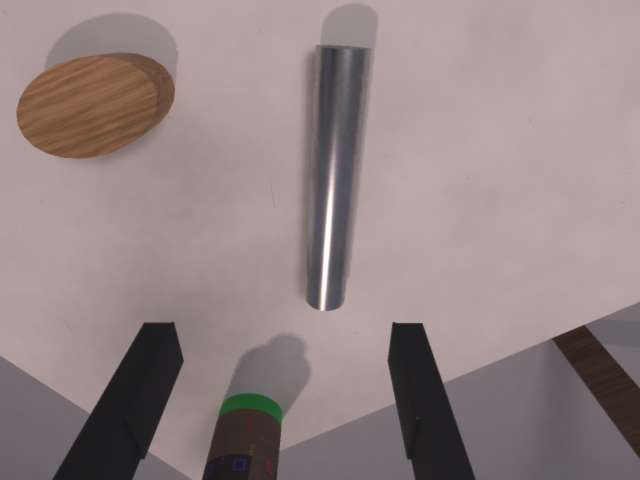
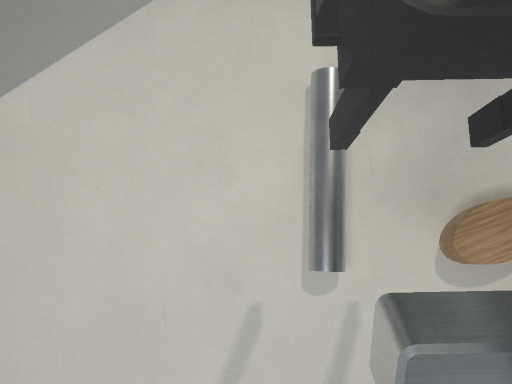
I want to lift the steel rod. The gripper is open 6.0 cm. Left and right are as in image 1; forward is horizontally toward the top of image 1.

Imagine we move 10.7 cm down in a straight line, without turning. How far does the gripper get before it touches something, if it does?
All the way
